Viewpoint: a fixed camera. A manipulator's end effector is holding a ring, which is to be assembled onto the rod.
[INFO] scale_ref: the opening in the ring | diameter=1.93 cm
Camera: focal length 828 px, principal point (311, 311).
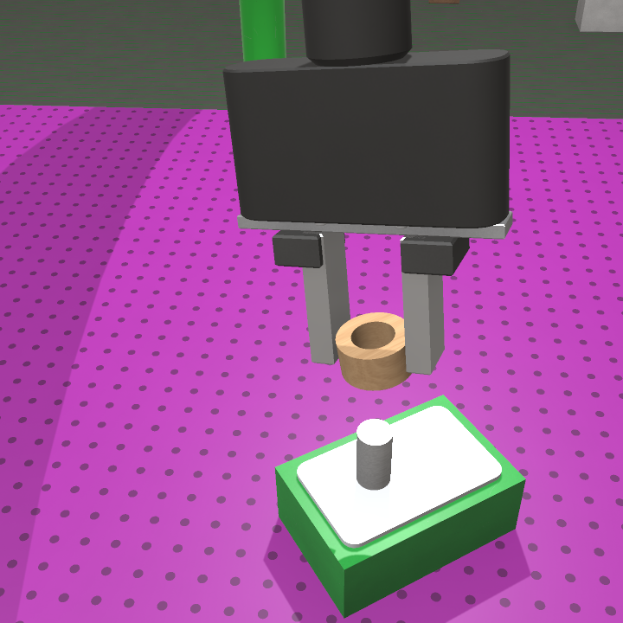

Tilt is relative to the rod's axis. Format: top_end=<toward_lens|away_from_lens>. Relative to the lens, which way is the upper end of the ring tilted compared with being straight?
top_end=away_from_lens

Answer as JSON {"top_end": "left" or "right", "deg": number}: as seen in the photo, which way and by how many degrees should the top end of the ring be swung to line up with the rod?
{"top_end": "right", "deg": 9}

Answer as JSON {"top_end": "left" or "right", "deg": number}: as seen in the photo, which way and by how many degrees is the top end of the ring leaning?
{"top_end": "left", "deg": 9}
